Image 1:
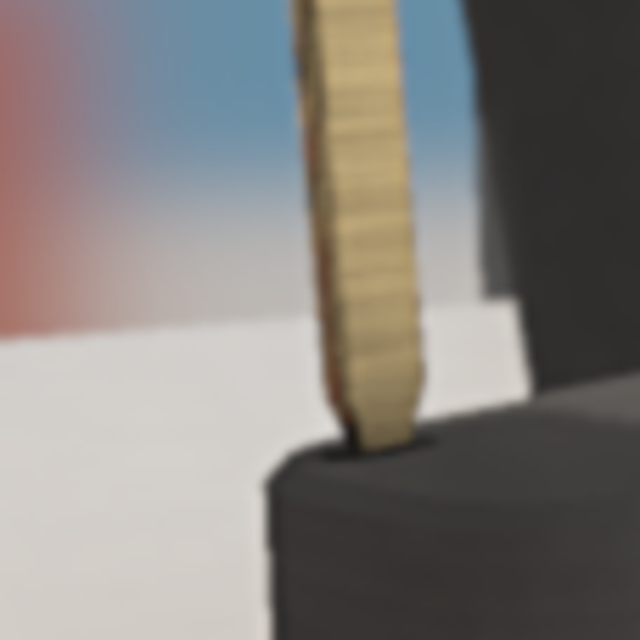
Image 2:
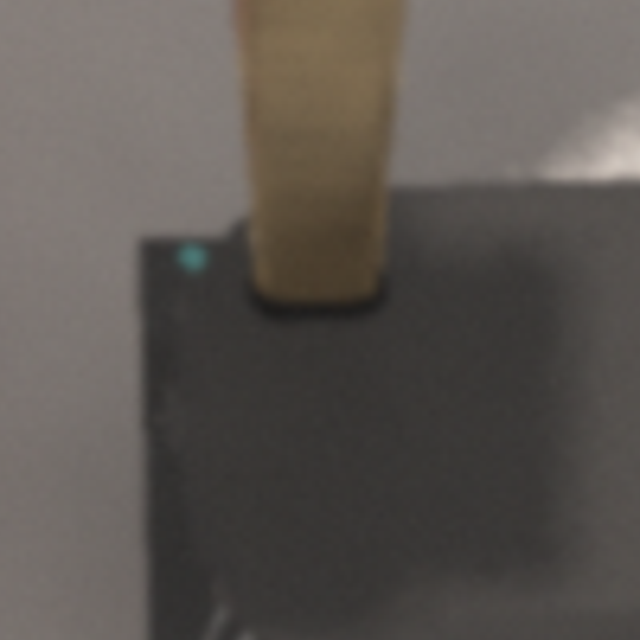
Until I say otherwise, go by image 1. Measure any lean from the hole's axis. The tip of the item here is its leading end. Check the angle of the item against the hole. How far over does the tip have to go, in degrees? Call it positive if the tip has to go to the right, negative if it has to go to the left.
-2.3°
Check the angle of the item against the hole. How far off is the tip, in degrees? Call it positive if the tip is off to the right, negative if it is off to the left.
+2.3°
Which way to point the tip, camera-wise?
Away from the camera.
